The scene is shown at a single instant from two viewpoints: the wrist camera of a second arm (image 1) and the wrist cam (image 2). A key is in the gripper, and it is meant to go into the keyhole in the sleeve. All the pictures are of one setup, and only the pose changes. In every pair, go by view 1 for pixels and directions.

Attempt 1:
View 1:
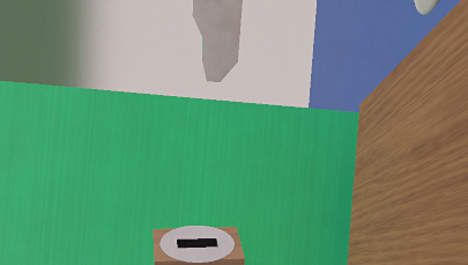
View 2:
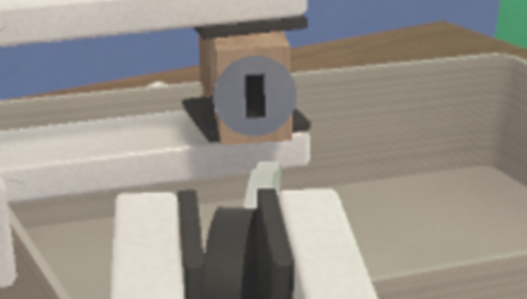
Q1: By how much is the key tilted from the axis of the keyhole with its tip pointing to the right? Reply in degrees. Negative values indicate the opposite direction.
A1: -1.3

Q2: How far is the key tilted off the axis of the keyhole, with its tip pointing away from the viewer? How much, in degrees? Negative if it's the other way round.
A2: +10.8

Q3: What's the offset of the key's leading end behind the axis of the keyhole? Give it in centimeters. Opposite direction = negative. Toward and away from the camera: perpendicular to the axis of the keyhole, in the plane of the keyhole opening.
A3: -0.02

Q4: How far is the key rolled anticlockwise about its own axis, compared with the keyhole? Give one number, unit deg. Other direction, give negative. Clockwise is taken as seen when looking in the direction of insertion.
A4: -2.9

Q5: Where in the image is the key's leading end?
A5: [213, 77]

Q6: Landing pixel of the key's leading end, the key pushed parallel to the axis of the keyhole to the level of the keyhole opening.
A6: [209, 244]

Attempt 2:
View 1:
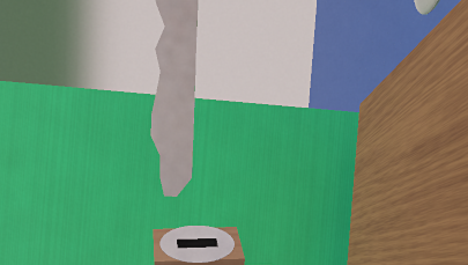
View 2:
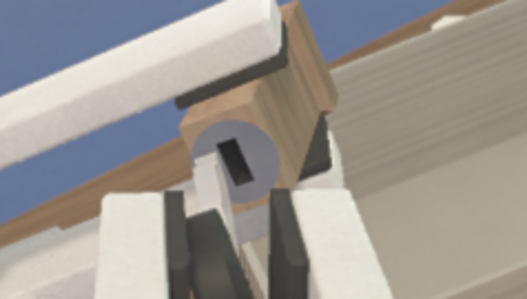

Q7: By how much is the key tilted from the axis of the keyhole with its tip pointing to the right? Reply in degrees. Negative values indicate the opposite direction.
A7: -2.1

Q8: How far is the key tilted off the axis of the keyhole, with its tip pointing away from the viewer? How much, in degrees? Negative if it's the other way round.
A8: -14.8

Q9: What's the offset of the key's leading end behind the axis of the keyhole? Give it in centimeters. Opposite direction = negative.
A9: -0.03

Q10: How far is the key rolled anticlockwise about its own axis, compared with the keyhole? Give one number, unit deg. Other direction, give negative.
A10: -5.1

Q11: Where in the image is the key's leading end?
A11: [170, 194]

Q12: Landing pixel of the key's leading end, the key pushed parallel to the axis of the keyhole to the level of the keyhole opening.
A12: [171, 244]

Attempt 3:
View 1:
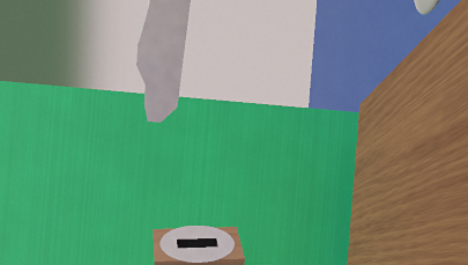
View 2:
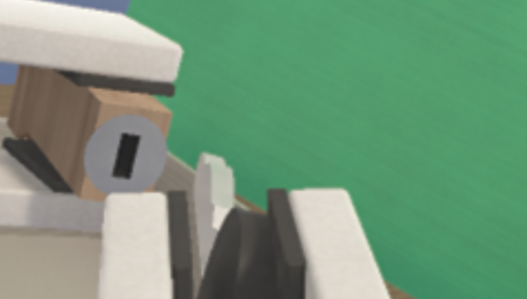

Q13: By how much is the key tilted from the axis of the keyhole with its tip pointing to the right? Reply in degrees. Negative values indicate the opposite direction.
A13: -6.4

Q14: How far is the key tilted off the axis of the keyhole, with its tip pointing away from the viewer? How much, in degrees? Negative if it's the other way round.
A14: +17.0

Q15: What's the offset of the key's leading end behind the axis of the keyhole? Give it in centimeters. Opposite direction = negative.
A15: +0.31

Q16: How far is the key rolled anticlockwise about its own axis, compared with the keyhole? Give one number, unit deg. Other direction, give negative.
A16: -1.3

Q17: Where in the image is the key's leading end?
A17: [154, 116]

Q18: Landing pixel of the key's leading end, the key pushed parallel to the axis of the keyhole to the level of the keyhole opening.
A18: [157, 234]
